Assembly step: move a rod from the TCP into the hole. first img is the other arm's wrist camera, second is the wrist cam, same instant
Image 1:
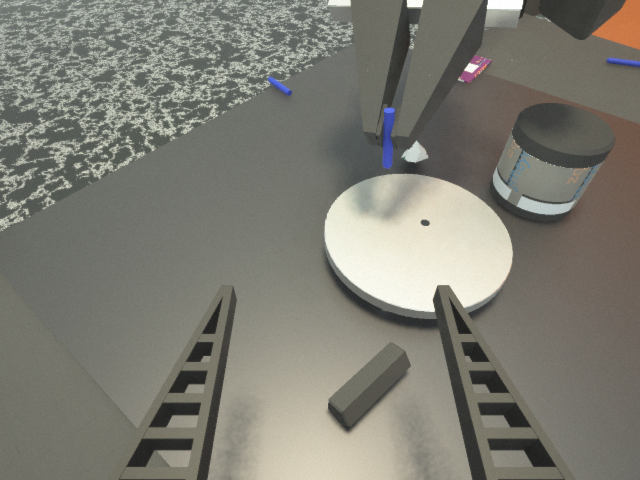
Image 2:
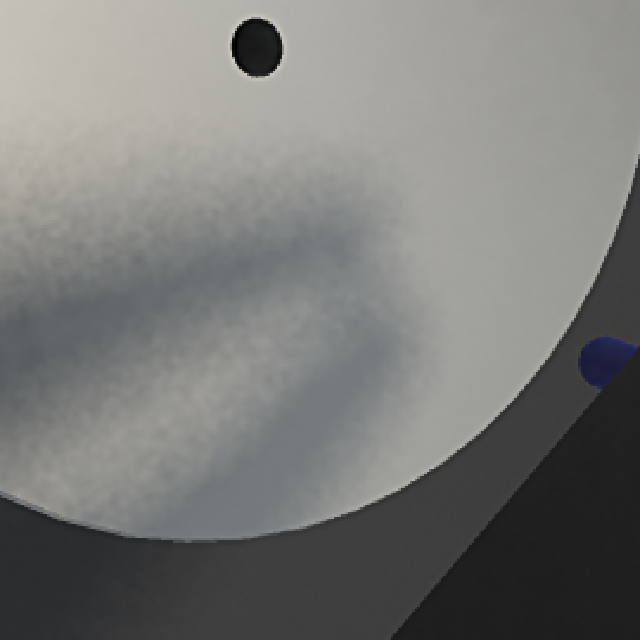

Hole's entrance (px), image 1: (425, 222)
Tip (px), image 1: (387, 167)
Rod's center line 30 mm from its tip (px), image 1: (389, 111)
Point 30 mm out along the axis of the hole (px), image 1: (437, 179)
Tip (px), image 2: (585, 354)
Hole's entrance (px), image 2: (257, 47)
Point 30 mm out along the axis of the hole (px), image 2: (503, 89)
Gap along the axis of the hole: 31.0 mm
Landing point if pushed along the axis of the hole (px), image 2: (351, 282)
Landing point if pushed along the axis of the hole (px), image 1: (379, 212)

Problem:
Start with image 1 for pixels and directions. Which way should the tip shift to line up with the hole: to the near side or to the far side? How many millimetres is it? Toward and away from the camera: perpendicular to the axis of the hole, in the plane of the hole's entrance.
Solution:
Near side, 0.2 mm

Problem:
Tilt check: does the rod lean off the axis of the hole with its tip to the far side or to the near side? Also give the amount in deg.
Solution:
Near side, 1 degree

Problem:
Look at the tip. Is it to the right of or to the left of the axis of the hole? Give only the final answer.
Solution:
Left

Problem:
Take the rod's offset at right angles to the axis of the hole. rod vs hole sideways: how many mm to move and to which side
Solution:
25.0 mm, right

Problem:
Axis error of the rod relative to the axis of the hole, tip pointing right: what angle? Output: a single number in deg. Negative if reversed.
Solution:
6

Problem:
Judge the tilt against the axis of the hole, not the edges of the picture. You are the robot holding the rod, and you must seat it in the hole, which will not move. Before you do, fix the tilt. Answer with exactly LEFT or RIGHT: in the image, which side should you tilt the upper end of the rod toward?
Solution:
RIGHT

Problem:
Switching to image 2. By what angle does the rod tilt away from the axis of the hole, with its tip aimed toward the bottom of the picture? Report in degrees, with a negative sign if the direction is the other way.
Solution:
-5

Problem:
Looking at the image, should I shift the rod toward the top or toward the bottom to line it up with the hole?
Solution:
Shift it toward the top of the image.

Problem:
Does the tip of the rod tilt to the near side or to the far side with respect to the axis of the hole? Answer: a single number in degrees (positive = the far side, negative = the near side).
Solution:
-3
